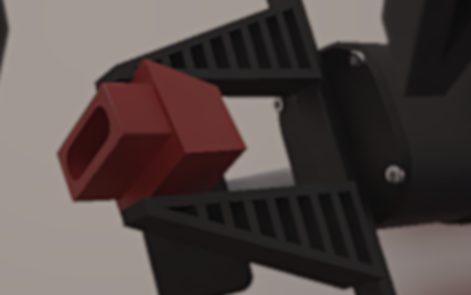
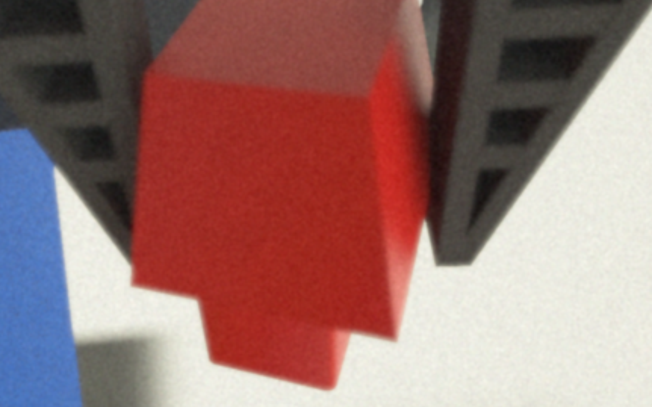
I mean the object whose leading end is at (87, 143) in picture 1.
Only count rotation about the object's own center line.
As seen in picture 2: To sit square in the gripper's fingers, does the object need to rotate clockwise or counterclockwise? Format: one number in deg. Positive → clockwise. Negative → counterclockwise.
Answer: -17

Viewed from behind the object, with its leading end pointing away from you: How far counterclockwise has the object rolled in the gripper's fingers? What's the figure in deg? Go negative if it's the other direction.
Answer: -17
